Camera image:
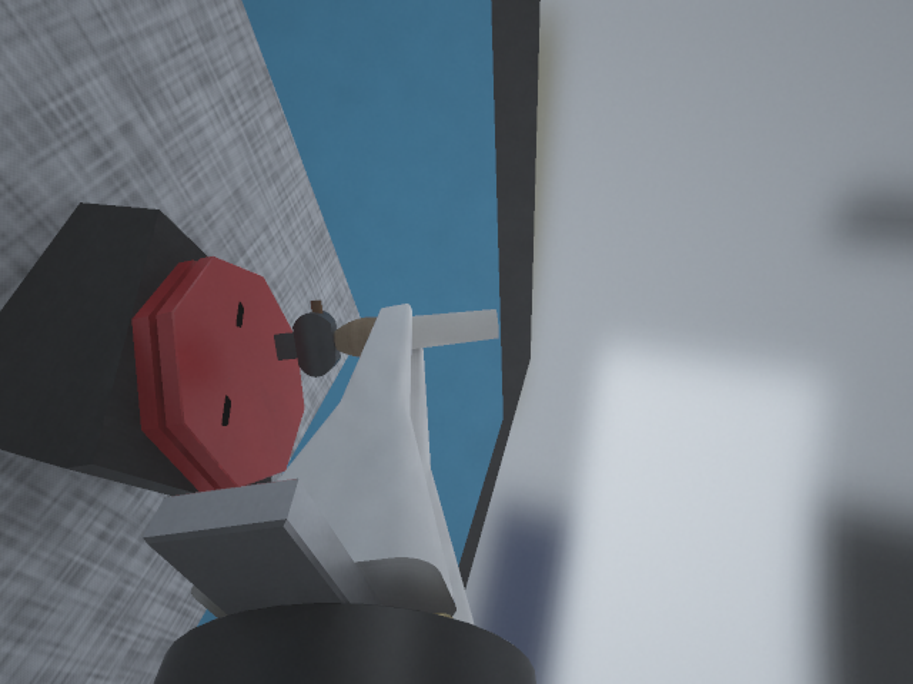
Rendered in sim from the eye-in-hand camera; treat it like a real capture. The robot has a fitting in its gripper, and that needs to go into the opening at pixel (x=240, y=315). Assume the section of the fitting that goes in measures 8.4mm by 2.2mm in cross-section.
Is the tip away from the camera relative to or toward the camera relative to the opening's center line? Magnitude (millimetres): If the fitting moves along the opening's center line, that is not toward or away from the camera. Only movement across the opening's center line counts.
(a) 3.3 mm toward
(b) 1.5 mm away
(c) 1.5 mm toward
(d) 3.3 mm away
a
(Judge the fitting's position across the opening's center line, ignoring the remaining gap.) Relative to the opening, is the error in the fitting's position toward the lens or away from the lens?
Toward the lens
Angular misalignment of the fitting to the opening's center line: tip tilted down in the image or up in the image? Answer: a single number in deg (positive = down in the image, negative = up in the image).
-4
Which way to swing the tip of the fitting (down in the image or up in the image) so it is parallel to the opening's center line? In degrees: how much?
Down, 4°
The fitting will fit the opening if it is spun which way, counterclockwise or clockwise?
clockwise
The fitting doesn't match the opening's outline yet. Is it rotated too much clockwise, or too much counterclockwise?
It's rotated too much counterclockwise.
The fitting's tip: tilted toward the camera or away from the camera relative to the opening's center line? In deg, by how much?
Toward, 7°
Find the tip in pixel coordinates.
[276, 347]
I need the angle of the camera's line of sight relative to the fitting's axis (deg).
70°
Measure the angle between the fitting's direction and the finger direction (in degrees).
94°
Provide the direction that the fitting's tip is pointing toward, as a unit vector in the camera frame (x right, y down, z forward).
[-0.99, 0.11, -0.01]
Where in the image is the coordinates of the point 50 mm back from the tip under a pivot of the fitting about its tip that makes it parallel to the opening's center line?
[431, 319]
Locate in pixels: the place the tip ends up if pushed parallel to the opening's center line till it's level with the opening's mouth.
[242, 353]
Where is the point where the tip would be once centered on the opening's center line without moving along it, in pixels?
[273, 309]
